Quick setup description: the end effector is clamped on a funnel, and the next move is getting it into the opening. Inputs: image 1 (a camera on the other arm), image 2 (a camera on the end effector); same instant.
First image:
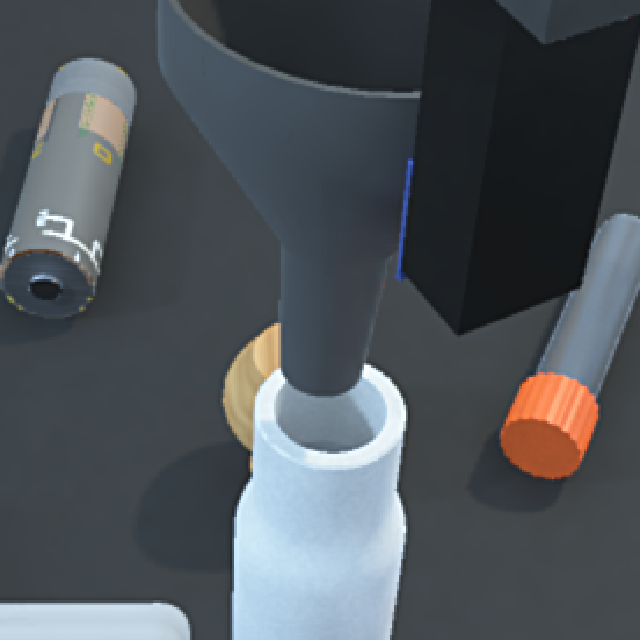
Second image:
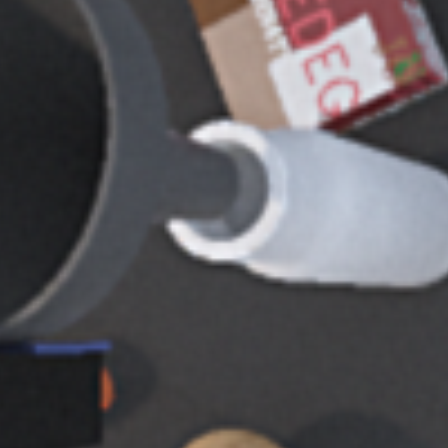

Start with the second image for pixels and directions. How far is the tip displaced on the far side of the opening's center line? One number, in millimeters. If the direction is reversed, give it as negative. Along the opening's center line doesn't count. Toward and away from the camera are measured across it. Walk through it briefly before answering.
The second image: tip at (205, 183), opening at (221, 190)
The first image: tip at (321, 366), opening at (330, 409)
Let g be the gap along the axis, d the offset away from the second image's camera, and s the offset downward in the second image
s ≈ -0.5 mm
In the second image it looks 2.4 mm out along the axis: 0.44 g + 0.9 d = 2.4
In the first image it looks 5.5 mm out along the axis: 0.66 g + 0.26 d + 0.7 s = 5.5
Solving: g = 9.7 mm, d = -2.1 mm
Final answer: -2.1
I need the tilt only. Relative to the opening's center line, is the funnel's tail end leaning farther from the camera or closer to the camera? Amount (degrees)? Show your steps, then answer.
Tip at (205, 183)
30 mm back along its center line: (90, 164)
If it were straight, that would be at (98, 163)
The difference has a component of 7.6 px farther from the camera
At about 6.9 px/mm, that's 7.6 / 6.9 = 1.1 mm
Its tail end leans asin(1.1 / 30) = 2° that way, so its tip points closer to the camera
Final answer: Farther, 2°
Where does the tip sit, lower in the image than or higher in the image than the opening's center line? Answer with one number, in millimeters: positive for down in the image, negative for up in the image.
-0.5
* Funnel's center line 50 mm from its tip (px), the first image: (360, 45)
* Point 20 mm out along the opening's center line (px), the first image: (339, 304)
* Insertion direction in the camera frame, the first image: [-0.06, 0.70, 0.71]
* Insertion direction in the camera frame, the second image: [0.55, 0.03, 0.84]
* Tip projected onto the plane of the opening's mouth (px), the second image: (234, 189)
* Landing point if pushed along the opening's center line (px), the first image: (317, 414)
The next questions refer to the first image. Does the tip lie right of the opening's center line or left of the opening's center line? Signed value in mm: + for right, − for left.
-1.7
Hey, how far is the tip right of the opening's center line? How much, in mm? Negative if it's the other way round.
-1.7
